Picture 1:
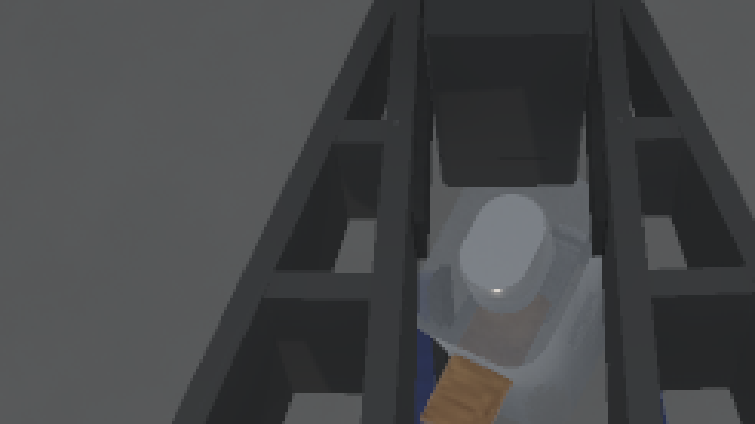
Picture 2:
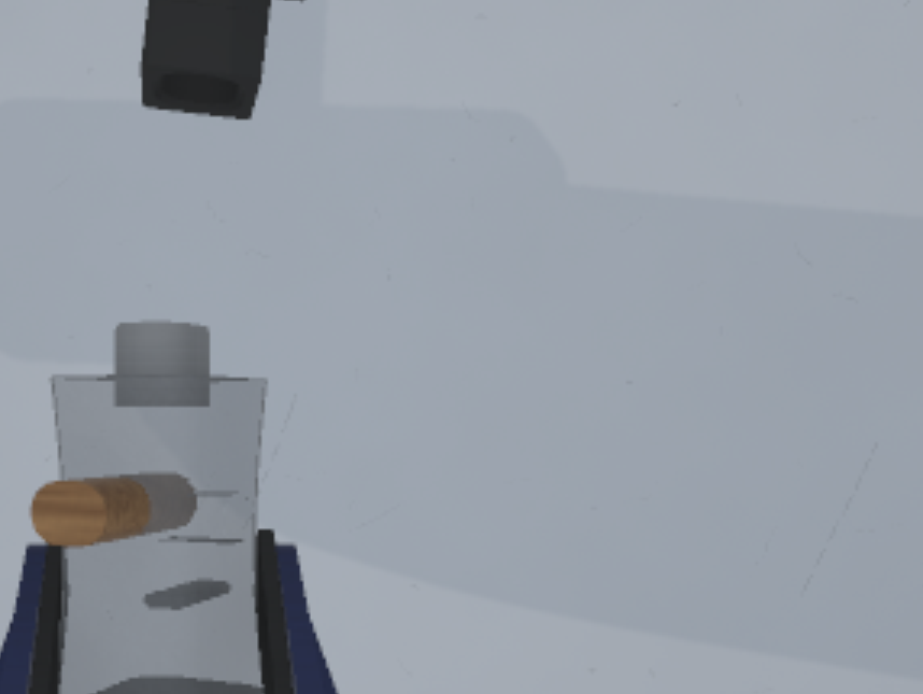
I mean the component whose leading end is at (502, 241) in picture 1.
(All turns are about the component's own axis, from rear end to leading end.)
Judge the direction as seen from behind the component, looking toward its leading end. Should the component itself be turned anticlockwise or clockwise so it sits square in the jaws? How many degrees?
clockwise, 26.6°

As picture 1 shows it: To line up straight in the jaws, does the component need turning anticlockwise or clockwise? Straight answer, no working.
anticlockwise

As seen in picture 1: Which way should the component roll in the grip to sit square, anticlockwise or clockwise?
anticlockwise
